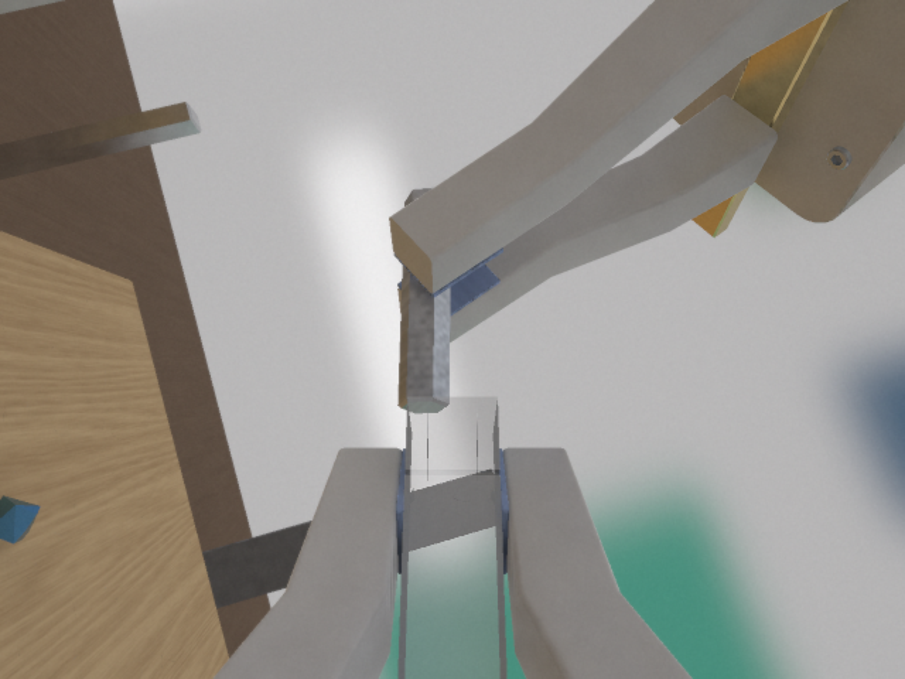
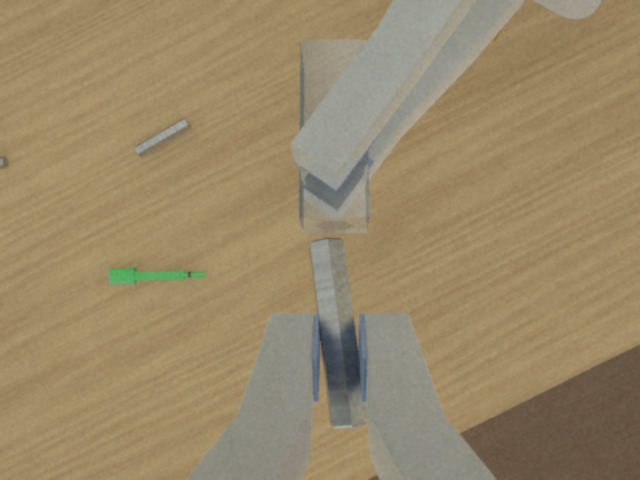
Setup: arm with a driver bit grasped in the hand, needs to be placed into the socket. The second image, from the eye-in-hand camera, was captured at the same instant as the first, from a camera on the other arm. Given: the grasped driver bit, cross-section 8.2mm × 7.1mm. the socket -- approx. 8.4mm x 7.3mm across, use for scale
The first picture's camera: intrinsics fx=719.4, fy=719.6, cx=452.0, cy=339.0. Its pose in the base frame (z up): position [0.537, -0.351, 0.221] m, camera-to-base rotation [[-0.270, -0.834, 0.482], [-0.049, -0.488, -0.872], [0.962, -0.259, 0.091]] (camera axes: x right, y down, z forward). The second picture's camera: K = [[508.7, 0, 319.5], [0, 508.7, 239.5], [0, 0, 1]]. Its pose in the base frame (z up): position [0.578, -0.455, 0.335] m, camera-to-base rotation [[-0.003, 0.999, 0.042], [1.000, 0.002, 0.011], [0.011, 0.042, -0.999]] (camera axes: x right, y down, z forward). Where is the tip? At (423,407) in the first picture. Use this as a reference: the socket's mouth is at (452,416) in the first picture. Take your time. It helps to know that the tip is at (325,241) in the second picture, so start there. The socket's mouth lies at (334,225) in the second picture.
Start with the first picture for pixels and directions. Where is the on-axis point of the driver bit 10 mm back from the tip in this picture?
(424,347)

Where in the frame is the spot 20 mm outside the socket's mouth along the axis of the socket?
(452,303)

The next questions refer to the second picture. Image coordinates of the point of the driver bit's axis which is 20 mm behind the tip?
(337,334)

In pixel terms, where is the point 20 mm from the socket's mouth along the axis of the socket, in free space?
(335,322)

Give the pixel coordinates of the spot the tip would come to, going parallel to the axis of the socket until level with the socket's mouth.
(325,231)

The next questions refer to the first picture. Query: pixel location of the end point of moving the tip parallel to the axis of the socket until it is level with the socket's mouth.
(423,421)

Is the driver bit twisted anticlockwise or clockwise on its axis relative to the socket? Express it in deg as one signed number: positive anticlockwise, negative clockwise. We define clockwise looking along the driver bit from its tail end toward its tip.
23

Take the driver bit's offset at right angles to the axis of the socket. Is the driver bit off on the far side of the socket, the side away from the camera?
Yes

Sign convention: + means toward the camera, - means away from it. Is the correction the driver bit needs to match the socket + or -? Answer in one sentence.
The correction is +.

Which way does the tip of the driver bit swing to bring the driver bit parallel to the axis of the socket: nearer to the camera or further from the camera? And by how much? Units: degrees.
7° nearer
